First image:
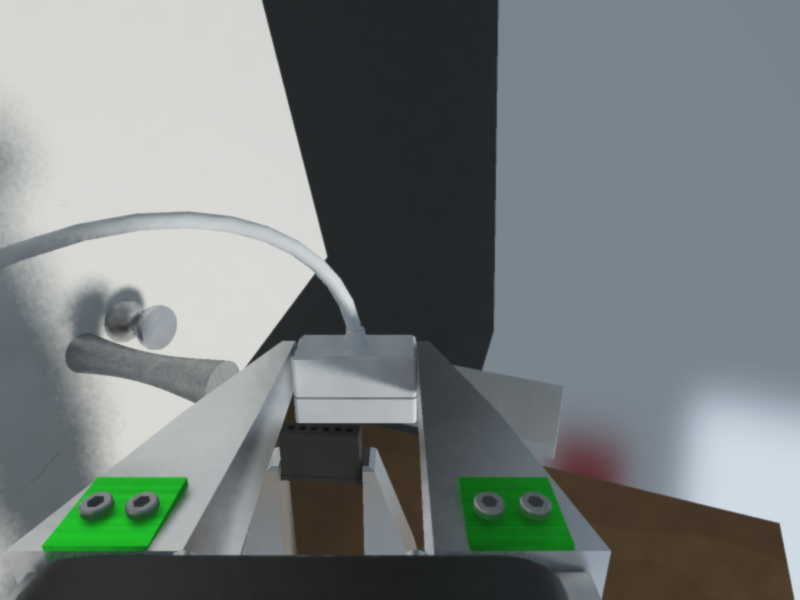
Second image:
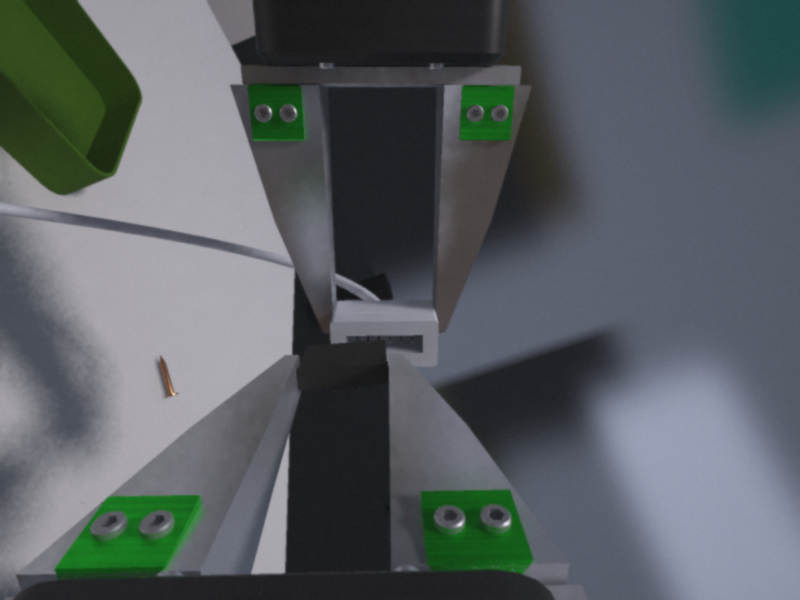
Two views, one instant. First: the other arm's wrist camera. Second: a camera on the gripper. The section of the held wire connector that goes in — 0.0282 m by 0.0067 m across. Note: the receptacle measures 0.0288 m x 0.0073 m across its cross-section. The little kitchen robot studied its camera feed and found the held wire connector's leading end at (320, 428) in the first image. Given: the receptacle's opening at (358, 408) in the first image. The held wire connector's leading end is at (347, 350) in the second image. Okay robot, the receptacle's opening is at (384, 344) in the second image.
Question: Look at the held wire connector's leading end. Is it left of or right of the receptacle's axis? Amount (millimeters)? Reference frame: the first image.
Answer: left, 13.5 mm

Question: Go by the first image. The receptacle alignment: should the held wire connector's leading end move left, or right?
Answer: right

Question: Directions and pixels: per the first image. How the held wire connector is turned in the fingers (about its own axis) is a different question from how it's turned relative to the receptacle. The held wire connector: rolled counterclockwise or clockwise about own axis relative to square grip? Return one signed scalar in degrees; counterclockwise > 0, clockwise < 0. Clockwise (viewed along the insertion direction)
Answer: 4

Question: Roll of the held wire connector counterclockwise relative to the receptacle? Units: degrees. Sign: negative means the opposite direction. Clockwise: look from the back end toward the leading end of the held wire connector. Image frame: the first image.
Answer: 4

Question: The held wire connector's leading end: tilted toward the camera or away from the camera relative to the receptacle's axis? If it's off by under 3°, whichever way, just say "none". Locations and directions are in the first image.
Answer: none

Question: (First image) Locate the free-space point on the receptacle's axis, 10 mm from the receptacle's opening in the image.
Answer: (358, 432)

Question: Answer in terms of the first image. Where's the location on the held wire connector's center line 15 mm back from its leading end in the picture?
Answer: (322, 464)

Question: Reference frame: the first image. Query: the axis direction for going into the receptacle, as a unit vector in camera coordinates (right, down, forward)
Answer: [0.00, -0.94, -0.33]

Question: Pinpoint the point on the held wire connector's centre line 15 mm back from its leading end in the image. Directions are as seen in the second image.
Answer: (344, 370)

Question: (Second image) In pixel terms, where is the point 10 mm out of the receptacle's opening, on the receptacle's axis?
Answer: (384, 356)

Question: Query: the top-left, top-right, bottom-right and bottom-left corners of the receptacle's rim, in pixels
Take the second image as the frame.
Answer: (345, 335), (423, 335), (422, 352), (346, 353)

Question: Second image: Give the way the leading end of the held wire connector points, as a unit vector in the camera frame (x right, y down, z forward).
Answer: [-0.03, -0.33, 0.94]

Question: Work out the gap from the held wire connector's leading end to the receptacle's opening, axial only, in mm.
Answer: 7.7 mm

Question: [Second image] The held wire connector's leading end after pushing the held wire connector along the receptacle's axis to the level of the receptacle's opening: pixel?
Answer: (348, 342)

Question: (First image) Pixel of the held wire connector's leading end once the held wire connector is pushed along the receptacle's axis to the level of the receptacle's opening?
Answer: (318, 409)
